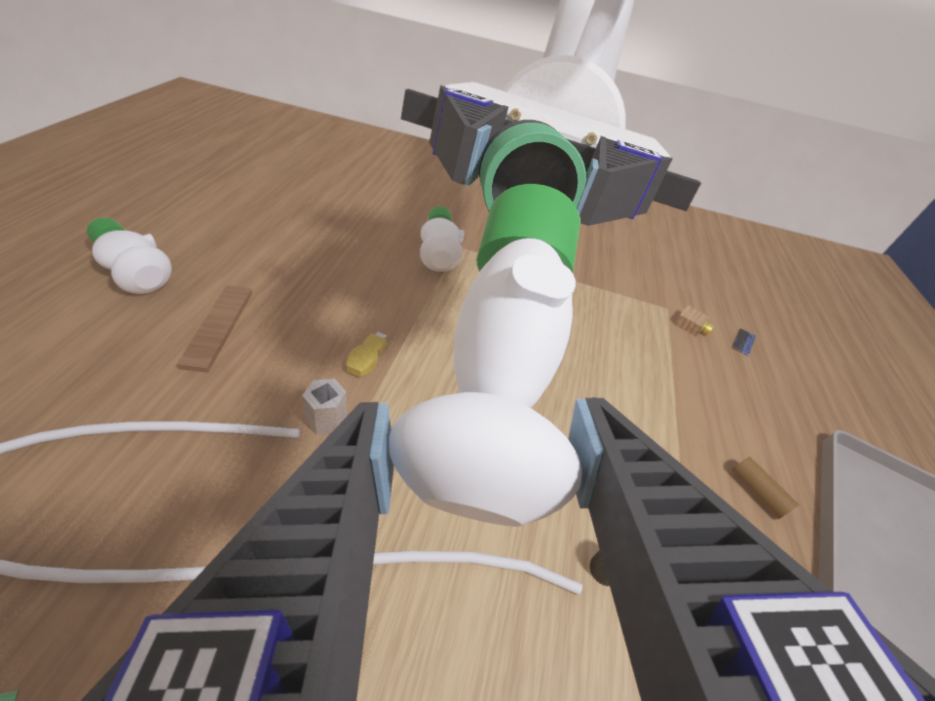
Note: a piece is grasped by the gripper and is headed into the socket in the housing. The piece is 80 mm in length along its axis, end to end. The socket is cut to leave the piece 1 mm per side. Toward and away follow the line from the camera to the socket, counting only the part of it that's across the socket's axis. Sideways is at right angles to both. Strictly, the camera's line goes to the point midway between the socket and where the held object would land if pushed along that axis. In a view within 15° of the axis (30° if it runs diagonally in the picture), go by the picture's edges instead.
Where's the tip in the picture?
(534, 217)
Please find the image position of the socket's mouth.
(534, 187)
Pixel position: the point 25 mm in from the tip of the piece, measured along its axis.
(518, 291)
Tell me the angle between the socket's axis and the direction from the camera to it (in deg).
19
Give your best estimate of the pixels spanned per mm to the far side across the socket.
3.1
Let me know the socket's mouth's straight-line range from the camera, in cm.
15.5 cm
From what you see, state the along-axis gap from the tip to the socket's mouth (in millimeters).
22
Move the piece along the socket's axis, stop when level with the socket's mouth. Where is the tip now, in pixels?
(523, 193)
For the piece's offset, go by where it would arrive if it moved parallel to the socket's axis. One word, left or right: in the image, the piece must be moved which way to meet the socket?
right
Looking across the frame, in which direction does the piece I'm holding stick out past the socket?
To the left.
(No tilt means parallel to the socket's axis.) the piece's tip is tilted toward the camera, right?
yes
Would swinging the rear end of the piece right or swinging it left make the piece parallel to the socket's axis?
Right
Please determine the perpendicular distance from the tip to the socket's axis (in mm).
4
